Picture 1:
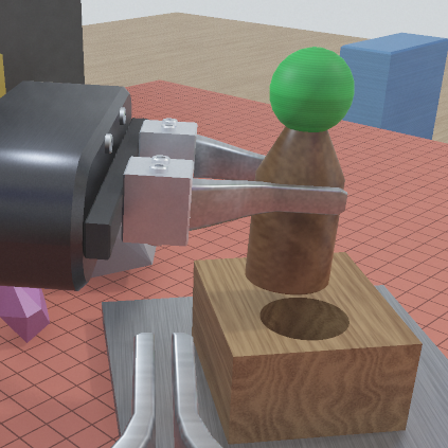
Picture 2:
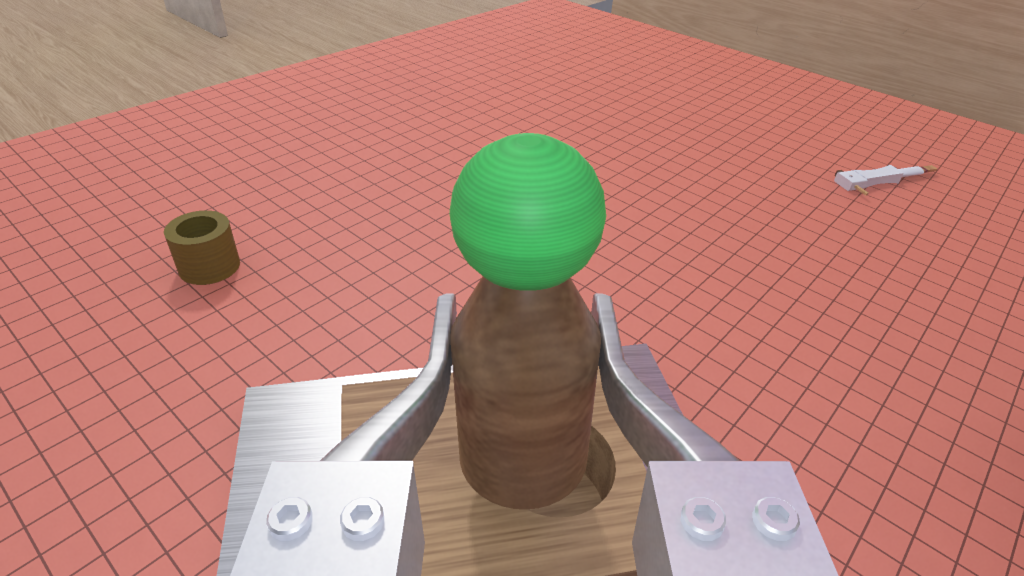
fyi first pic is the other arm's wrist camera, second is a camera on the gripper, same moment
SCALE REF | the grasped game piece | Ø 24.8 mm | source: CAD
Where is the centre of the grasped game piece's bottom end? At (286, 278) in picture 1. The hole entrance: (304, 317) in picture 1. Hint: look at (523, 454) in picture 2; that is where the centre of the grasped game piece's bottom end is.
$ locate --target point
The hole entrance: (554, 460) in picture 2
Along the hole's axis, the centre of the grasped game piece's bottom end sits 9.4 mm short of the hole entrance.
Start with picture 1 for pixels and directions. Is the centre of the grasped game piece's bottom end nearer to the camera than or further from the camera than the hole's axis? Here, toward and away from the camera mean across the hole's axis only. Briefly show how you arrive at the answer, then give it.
Picture 1: lower end at (286, 278), hole at (304, 317)
Picture 2: lower end at (523, 454), hole at (554, 460)
Let g be the gap along the axis, d the offset away from picture 1's camera, and s the offset to the right in picture 1
s ≈ -6.3 mm
In picture 1 it looks 11.2 mm out along the axis: 0.88 g + 0.48 d + 0.01 s = 11.2
In picture 2 it looks -6.1 mm across the axis (right is positive): -1.0 d - 0.05 s = -6.1
Solving: g = 9.3 mm, d = 6.4 mm
=> Further
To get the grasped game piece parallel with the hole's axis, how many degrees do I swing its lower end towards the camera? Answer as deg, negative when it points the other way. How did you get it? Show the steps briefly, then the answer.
Lower end at (286, 278)
50 mm back along its center line: (309, 107)
If it were straight, that would be at (302, 109)
The difference has a component of 2.5 px further from the camera
At about 0.93 px/mm, that's 2.5 / 0.93 = 2.7 mm
Its back end leans asin(2.7 / 50) = 3° that way, so its lower end points nearer to the camera
=> -3
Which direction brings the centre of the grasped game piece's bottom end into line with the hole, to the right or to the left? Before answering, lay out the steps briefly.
Lower end at (286, 278), hole at (304, 317)
Gap along the axis ≈ 9.4 mm
Pushed straight in, it lands at (283, 305)
Its miss has a component of 21.5 px to the left
Scale that way ≈ 3.39 px/mm
Offset = 21.5 / 3.39 = 6.3 mm
=> Right
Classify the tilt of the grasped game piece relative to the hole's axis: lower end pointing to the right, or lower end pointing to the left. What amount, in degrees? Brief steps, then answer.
Lower end at (286, 278)
50 mm back along its center line: (309, 107)
If it were straight, that would be at (302, 109)
The difference has a component of 6.8 px to the right
At about 3.8 px/mm, that's 6.8 / 3.8 = 1.8 mm
Its back end leans asin(1.8 / 50) = 2° that way, so its lower end points to the left
=> Left, 2 deg
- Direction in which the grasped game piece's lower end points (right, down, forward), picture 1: [-0.04, 0.89, 0.45]
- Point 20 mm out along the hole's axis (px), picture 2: (563, 398)
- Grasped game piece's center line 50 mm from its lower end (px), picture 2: (527, 238)
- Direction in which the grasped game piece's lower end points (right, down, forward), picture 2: [0.00, 0.80, 0.60]
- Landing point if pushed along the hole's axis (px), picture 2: (520, 482)
